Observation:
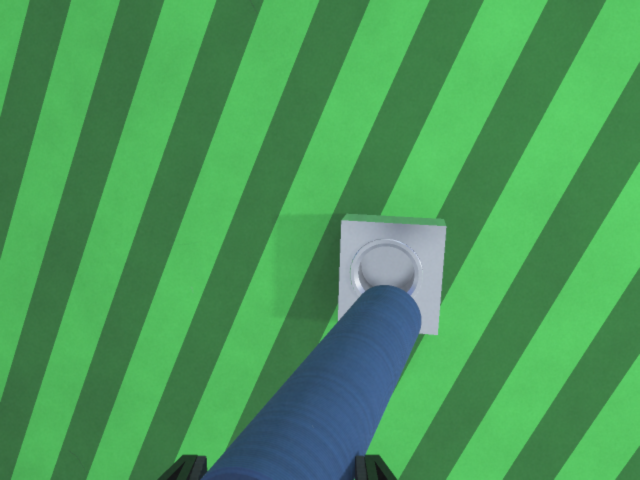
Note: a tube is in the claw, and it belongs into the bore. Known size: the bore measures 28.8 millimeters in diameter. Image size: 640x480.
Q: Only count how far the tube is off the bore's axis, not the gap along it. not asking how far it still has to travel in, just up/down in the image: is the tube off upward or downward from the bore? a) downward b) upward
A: b

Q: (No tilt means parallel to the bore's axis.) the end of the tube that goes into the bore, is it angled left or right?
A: right

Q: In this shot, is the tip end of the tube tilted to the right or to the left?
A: It's tilted to the right.

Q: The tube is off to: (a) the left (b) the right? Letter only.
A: b
